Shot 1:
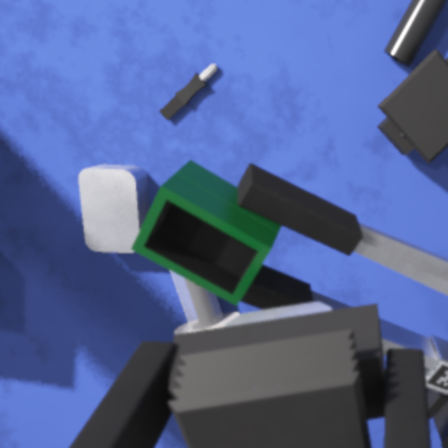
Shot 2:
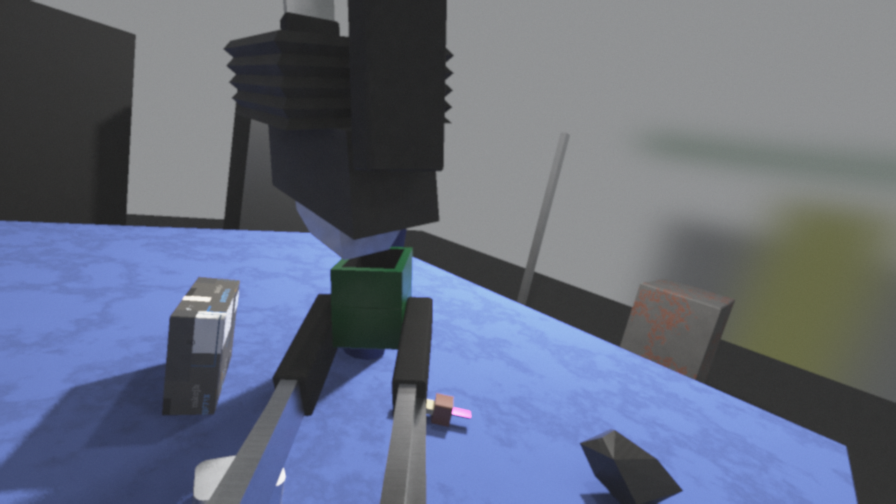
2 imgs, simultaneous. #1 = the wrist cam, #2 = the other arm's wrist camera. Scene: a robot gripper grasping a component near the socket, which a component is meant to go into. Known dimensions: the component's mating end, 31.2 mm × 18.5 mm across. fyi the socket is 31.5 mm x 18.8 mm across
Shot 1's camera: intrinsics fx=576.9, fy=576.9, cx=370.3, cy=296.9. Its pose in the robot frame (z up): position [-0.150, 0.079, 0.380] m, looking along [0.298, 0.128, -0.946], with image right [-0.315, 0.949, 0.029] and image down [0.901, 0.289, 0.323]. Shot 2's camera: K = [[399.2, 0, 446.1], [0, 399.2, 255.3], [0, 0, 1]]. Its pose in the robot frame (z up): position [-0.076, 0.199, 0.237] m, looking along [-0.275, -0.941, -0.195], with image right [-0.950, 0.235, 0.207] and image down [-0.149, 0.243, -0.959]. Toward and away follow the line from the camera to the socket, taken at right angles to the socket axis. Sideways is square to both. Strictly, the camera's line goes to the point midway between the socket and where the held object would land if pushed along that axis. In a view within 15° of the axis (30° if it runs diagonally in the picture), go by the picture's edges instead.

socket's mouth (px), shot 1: (200, 249)
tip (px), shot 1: (284, 325)
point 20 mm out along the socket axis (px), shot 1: (181, 277)
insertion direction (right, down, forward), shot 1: [0.03, -0.48, 0.88]
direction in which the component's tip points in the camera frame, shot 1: [-0.11, -0.55, 0.83]
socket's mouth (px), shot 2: (376, 257)
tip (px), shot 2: (348, 241)
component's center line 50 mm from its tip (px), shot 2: (335, 54)
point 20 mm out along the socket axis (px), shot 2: (375, 205)
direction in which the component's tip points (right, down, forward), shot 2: [-0.03, 0.92, 0.40]
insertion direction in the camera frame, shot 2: [-0.03, 0.97, 0.24]
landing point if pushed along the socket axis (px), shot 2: (349, 283)
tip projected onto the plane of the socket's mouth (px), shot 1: (291, 304)

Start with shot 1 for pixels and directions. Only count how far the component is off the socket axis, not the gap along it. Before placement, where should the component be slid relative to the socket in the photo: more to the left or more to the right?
It should be slid more to the left.

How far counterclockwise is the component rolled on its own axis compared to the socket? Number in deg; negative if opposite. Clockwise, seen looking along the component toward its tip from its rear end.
+39

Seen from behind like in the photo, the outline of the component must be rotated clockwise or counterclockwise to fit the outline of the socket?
clockwise

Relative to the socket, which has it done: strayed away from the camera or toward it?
away

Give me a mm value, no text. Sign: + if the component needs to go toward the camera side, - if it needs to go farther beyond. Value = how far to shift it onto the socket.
5

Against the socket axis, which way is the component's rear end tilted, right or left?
right

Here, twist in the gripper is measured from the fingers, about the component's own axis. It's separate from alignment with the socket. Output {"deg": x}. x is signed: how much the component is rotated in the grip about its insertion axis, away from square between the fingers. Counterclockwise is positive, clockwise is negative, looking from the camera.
{"deg": 7}

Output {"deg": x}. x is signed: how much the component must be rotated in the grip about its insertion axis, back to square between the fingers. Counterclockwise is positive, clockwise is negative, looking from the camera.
{"deg": -7}

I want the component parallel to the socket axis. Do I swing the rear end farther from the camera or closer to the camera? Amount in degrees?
closer, 1 degree
